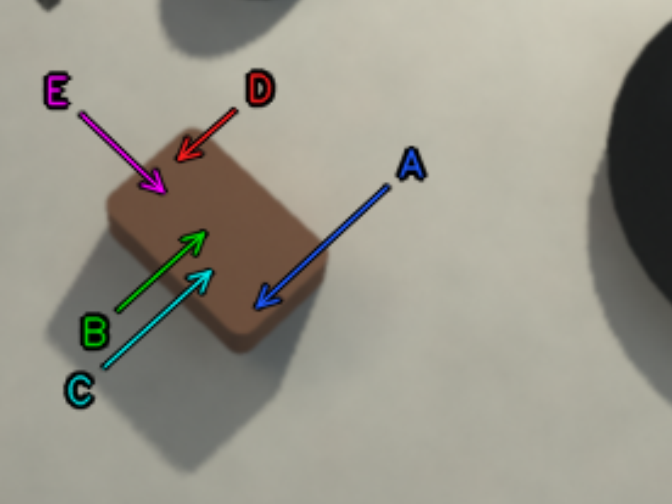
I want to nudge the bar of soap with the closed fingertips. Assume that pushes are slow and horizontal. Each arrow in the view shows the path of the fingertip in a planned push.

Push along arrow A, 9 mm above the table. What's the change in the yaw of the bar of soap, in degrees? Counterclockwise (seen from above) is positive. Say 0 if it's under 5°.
-34
